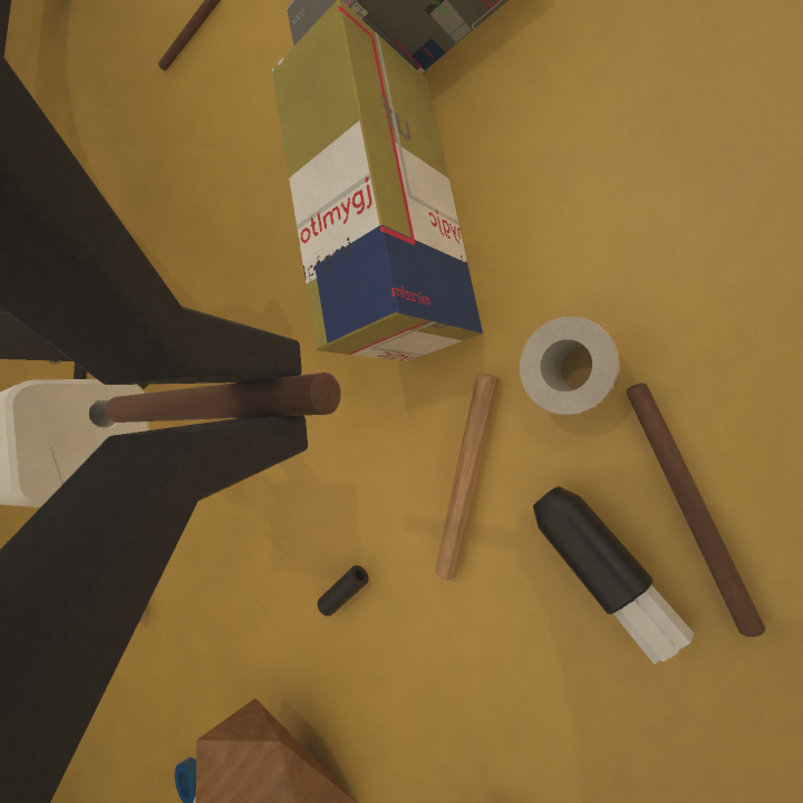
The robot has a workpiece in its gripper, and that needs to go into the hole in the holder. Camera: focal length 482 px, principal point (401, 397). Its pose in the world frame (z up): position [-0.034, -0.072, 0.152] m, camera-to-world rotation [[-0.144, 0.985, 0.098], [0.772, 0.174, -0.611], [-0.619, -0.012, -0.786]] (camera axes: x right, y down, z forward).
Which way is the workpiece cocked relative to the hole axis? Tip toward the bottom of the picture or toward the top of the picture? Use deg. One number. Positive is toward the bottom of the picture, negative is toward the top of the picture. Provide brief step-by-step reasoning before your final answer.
Tip at (117, 409)
50 mm back along its center line: (252, 399)
If it were straight, that would be at (251, 378)
The difference has a component of 20.0 px toward the bottom of the picture
At about 6.25 px/mm, that's 20.0 / 6.25 = 3.2 mm
Its tail end leans asin(3.2 / 50) = 4° that way, so its tip points toward the top of the picture
=> -4
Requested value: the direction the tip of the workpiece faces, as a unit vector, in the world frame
[0.22, -0.98, 0.01]
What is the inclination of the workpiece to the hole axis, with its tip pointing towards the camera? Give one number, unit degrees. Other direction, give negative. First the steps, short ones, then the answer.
If it were straight, the workpiece would be seen about 23° from end-on
It's seen about 22° from end-on
Its tail end leans 23 - 22 = 1° nearer to the camera, so its tip points further from the camera
=> -1
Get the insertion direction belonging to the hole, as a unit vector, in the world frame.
[0.29, -0.96, 0.01]
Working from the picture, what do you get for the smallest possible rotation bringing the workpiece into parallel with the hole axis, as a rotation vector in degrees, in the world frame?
[0, 0, 4]
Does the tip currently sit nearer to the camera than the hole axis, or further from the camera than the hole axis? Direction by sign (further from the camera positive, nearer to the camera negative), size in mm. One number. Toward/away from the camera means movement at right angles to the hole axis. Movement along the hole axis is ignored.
-6.5
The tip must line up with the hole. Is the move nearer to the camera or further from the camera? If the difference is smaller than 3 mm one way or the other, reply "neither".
further
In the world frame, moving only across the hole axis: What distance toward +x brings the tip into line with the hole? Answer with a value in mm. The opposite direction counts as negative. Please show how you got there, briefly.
Move toward the bottom of the picture ≈ 0.3 mm, along [0.93, 0.28, -0.23]
Move further from the camera ≈ 6.5 mm, along [-0.22, -0.08, -0.97]
x: 0.3 × 0.93 + 6.5 × -0.22 = -1.2 mm
=> -1.2
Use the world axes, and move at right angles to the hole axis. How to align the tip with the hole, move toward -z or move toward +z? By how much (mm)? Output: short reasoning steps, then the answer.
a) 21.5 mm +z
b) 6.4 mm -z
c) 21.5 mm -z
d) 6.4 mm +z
Move toward the bottom of the picture ≈ 0.3 mm, along [0.93, 0.28, -0.23]
Move further from the camera ≈ 6.5 mm, along [-0.22, -0.08, -0.97]
z: 0.3 × -0.23 + 6.5 × -0.97 = -6.4 mm
=> b
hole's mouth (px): (105, 413)
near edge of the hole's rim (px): (90, 417)
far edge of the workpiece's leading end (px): (127, 407)
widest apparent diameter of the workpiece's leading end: 20 px
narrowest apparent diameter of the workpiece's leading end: 19 px
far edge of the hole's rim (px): (119, 410)
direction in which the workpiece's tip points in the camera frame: [-0.79, 0.05, 0.61]
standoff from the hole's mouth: 23.7 mm
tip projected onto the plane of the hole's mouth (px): (77, 418)
